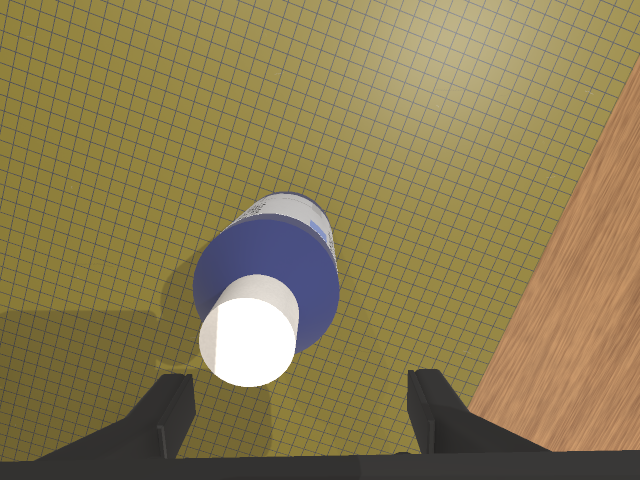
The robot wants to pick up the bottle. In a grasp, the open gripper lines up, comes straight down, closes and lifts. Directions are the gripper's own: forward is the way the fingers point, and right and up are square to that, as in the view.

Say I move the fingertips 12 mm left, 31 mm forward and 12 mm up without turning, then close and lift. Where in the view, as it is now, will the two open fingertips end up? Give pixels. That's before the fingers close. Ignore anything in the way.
(182, 309) and (353, 306)

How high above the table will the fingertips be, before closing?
131 mm

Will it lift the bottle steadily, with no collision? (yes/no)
yes

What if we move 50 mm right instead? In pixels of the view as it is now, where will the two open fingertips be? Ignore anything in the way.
(379, 390) and (592, 386)

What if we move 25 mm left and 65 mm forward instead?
(180, 306) and (316, 303)

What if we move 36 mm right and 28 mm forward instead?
(326, 343) and (497, 340)
